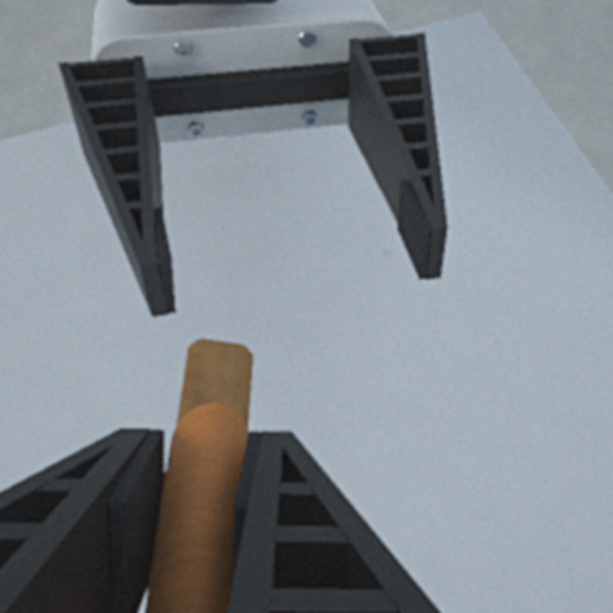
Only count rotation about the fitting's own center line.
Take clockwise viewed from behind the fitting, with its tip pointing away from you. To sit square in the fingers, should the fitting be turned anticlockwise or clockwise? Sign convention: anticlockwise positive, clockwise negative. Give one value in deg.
11
